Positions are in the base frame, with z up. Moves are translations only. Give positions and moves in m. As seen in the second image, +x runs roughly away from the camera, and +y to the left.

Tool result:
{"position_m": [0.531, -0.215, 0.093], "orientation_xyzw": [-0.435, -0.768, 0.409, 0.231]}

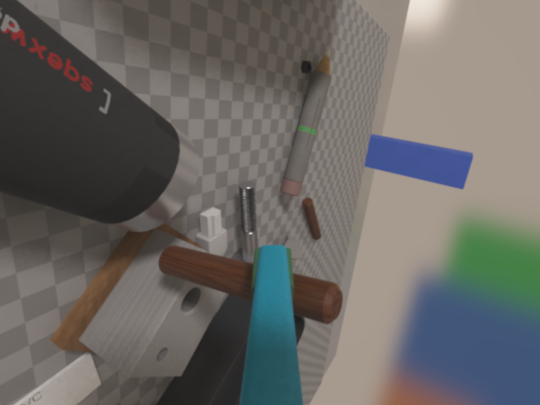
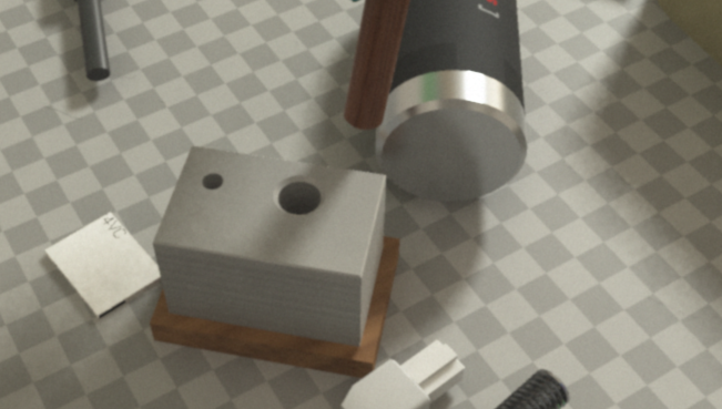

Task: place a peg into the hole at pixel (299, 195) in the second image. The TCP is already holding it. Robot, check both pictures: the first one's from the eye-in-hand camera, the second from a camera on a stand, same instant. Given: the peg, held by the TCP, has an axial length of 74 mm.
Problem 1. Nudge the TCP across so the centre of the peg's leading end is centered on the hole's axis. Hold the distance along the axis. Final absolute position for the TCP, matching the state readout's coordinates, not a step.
[0.507, -0.193, 0.093]
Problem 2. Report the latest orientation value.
[-0.435, -0.768, 0.409, 0.231]
